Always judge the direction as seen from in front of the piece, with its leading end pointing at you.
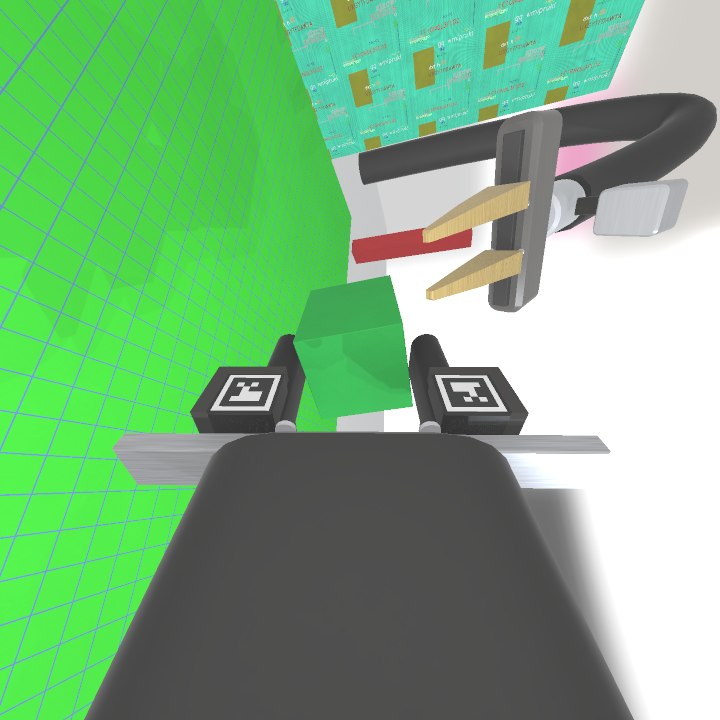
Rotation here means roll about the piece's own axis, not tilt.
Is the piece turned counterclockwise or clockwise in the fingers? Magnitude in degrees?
11° clockwise
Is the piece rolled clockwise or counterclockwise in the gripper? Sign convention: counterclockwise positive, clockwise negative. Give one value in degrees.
-11
